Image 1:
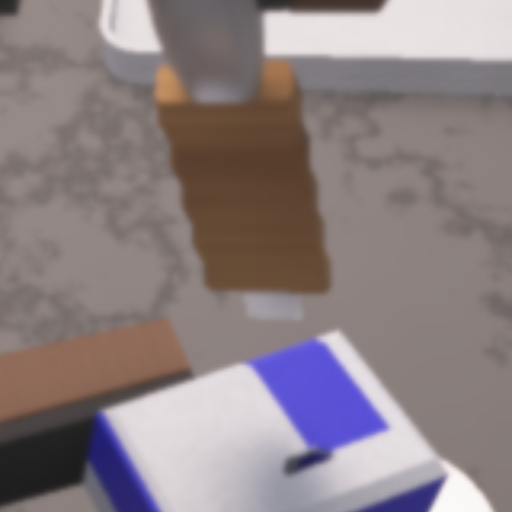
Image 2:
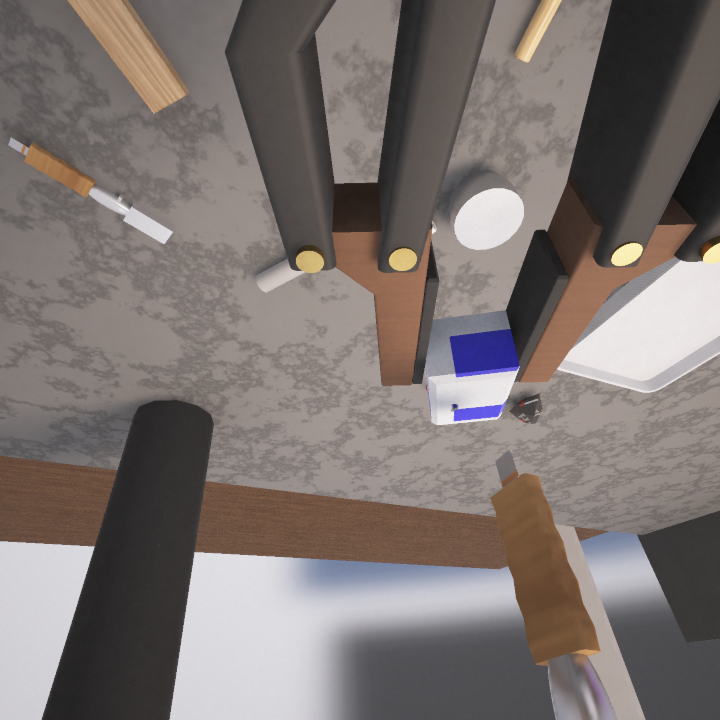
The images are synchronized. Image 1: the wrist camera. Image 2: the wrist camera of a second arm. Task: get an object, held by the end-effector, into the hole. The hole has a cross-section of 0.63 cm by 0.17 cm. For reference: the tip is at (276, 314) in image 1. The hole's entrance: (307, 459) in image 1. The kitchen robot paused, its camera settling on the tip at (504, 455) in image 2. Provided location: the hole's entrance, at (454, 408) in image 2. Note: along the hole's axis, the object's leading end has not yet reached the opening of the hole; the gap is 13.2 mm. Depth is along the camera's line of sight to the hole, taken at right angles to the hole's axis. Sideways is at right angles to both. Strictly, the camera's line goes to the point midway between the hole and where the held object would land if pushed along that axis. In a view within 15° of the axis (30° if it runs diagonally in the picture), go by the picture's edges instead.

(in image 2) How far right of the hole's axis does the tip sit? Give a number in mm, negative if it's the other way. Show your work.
Tip at (504, 455), hole at (454, 408)
Gap along the axis ≈ 13.2 mm
Pushed straight in, it lands at (493, 403)
Its miss has a component of 38.6 px right
Scale that way ≈ 4.06 px/mm
Offset = 38.6 / 4.06 = 9.5 mm
Answer: 9.5

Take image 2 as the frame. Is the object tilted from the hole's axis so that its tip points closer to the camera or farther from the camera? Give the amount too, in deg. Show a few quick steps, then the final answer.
If it were straight, the object would be seen about 78° from end-on
It's seen about 59° from end-on
Its rear end leans 78 - 59 = 19° closer to the camera, so its tip points farther from the camera
Answer: Farther, 19 deg

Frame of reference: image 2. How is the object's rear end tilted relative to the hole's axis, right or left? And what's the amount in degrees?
Right, 4 deg

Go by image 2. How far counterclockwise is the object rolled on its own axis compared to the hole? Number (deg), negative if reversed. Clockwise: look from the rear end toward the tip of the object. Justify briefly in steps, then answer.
Across its tip, its midline runs from (496, 461) to (511, 449)
Matched to the hole, that would run from (503, 462) to (504, 449)
So it's rolled about 35° clockwise
Answer: -35
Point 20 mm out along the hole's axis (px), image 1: (349, 345)
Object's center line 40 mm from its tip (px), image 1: (222, 77)
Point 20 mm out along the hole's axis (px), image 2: (467, 489)
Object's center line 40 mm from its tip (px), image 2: (568, 662)
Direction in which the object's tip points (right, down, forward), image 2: [-0.02, -0.69, 0.73]
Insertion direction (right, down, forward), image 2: [-0.05, -0.89, 0.46]
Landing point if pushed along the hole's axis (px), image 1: (253, 387)

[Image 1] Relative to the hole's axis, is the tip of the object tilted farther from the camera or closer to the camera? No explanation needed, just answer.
Farther

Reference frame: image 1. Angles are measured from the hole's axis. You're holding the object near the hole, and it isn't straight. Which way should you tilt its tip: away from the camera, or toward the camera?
toward
